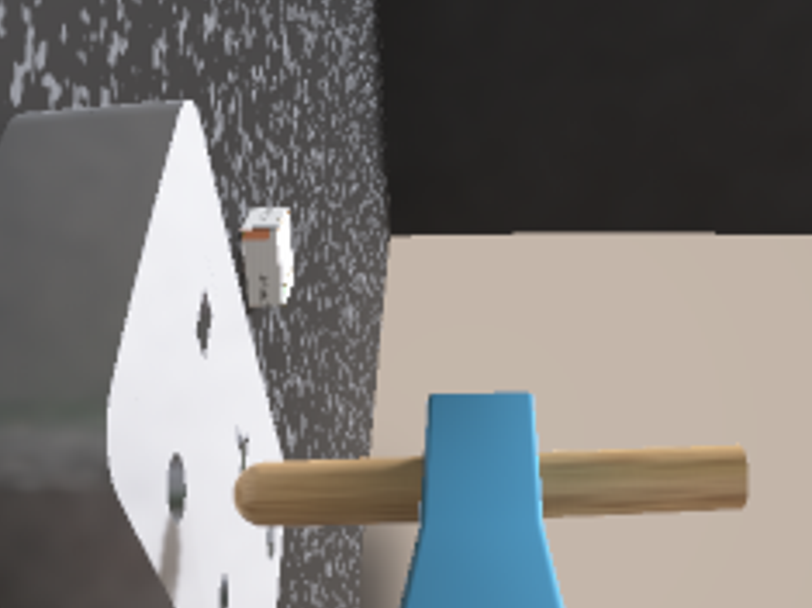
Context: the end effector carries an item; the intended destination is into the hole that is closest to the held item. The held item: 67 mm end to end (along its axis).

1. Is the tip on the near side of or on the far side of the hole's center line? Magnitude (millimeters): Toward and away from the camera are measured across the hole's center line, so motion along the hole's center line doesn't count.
Far side, 0.7 mm
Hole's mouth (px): (176, 488)
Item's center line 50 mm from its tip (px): (614, 482)
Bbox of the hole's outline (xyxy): [167, 452, 185, 524]
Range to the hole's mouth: 14.6 cm
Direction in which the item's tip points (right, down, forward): [-1.00, 0.04, -0.02]
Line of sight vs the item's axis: 79°
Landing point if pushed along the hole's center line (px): (178, 496)
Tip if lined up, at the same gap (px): (232, 488)
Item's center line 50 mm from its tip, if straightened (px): (615, 489)
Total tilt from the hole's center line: 1°
